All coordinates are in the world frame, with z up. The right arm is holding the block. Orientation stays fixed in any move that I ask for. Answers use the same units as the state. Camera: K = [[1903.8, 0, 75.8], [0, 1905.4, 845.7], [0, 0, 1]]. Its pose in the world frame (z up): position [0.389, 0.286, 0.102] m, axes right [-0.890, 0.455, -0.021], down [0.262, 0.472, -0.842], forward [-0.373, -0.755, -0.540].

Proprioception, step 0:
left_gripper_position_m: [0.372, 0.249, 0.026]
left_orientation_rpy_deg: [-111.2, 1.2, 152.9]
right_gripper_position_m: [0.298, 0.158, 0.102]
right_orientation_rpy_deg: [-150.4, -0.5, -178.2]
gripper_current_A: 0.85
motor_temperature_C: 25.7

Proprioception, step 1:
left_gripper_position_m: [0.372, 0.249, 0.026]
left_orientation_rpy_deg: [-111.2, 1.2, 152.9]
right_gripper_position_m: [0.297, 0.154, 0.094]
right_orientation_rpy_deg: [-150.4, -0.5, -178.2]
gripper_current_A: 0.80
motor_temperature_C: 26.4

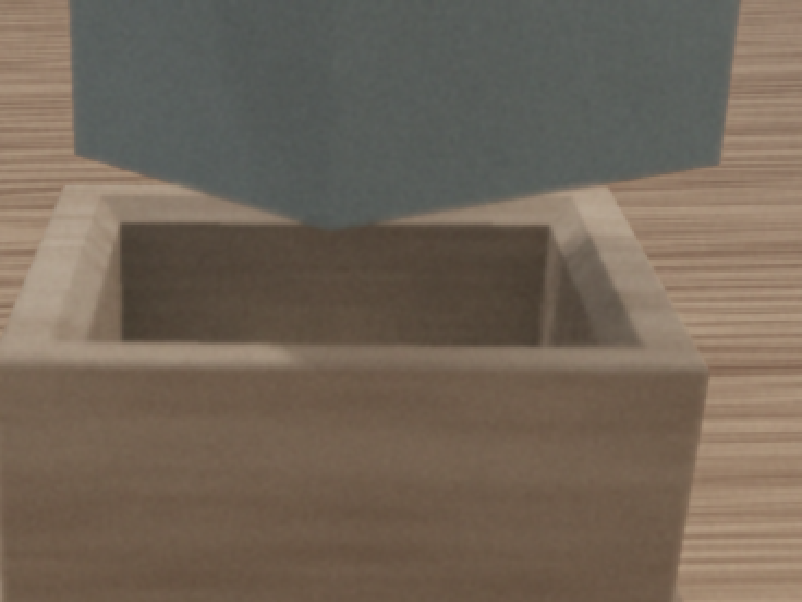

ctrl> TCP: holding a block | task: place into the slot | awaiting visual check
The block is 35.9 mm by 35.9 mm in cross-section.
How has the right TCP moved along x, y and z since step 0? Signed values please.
[-0.001, -0.004, -0.008]

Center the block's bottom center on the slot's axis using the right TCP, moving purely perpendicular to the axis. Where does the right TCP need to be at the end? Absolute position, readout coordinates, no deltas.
[0.297, 0.149, 0.094]

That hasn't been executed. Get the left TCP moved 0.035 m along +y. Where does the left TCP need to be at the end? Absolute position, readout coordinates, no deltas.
[0.372, 0.284, 0.026]
